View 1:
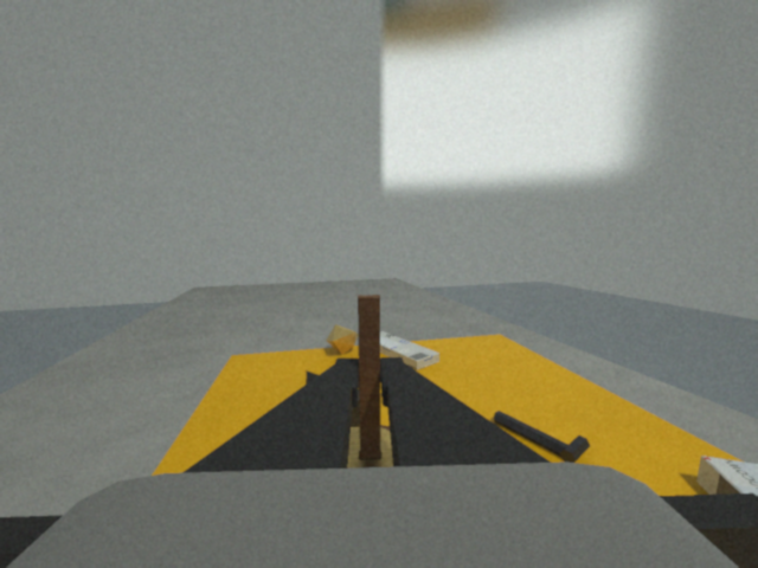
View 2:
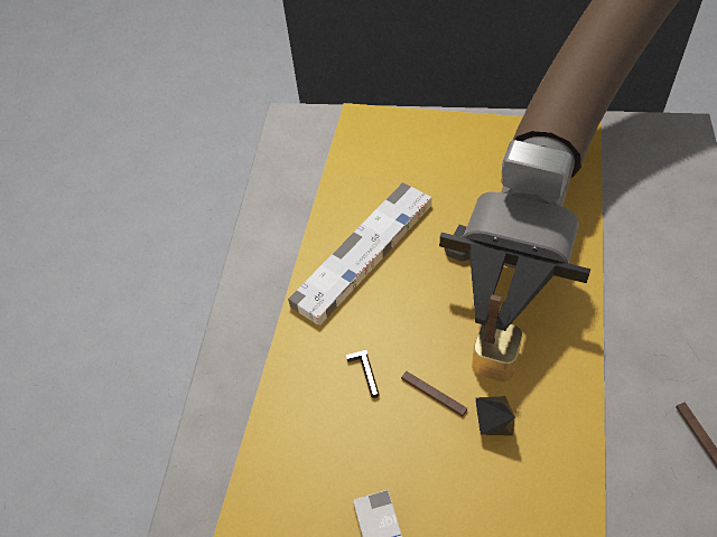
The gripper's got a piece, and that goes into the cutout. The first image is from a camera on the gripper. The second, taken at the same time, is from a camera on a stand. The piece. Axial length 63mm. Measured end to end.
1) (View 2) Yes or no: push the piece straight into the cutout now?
Yes. It's lined up and straight, so slide it straight in.
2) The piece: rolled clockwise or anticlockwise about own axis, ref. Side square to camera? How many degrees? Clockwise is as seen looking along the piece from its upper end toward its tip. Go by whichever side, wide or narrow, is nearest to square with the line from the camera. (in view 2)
Can't tell exactly from this view: somewhere between 18° clockwise and 16° anticlockwise. I'd look again from closer, or from another side.
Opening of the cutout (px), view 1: [370, 454]
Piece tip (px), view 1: [370, 454]
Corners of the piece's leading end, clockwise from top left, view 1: [360, 450], [380, 449], [380, 458], [359, 458]
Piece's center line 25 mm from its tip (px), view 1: [369, 394]
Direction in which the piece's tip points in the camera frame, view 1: [0.00, 0.99, 0.16]
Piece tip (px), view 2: [489, 339]
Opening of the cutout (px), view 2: [489, 339]
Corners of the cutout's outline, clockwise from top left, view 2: [485, 335], [495, 338], [493, 343], [483, 340]
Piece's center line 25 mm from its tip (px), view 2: [491, 323]
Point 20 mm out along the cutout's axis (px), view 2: [491, 326]
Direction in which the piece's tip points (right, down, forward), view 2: [0.07, 0.60, 0.80]
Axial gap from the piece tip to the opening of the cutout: 0.1 mm
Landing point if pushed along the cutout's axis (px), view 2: [489, 339]
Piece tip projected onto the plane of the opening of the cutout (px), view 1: [370, 454]
